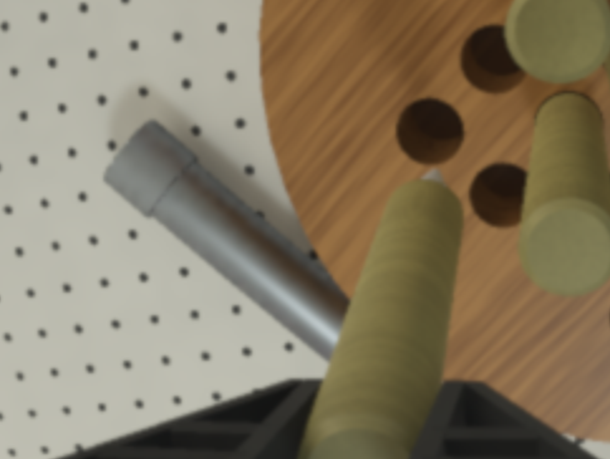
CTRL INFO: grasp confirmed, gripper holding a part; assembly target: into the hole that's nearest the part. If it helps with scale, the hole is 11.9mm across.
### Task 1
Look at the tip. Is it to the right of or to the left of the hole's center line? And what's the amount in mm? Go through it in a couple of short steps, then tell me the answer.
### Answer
Tip at (435, 174), hole at (429, 131)
Gap along the axis ≈ 13.2 mm
Pushed straight in, it lands at (444, 155)
Its miss has a component of 13.8 px to the right
Scale that way ≈ 5.77 px/mm
Offset = 13.8 / 5.77 = 2.4 mm
Answer: 2.4 mm right
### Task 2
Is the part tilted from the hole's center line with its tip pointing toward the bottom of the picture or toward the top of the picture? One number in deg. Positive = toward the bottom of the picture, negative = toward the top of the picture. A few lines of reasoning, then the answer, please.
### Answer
Tip at (435, 174)
50 mm back along its center line: (404, 296)
If it were straight, that would be at (384, 280)
The difference has a component of 15.8 px toward the bottom of the picture
At about 8.12 px/mm, that's 15.8 / 8.12 = 1.9 mm
Its back end leans asin(1.9 / 50) = 2° that way, so its tip points toward the top of the picture
Answer: -2
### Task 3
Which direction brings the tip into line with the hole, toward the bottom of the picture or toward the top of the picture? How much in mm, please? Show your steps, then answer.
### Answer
Tip at (435, 174), hole at (429, 131)
Gap along the axis ≈ 13.2 mm
Pushed straight in, it lands at (444, 155)
Its miss has a component of 24.1 px toward the bottom of the picture
Scale that way ≈ 5.68 px/mm
Offset = 24.1 / 5.68 = 4.2 mm
Answer: 4.2 mm up
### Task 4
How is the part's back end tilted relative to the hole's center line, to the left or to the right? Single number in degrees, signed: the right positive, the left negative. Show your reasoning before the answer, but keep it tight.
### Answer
Tip at (435, 174)
50 mm back along its center line: (404, 296)
If it were straight, that would be at (384, 280)
The difference has a component of 19.3 px to the right
At about 8.49 px/mm, that's 19.3 / 8.49 = 2.3 mm
Its back end leans asin(2.3 / 50) = 3° that way, so its tip points to the left
Answer: 3
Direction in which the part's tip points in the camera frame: [-0.05, -0.36, 0.93]
